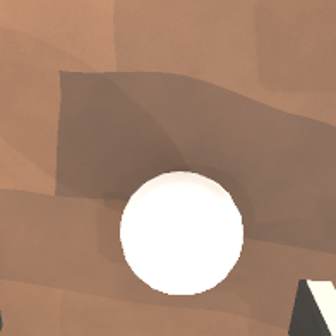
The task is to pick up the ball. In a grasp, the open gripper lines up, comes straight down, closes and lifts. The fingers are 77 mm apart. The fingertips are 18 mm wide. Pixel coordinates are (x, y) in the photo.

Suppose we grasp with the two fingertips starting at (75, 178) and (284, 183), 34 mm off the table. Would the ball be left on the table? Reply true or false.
true
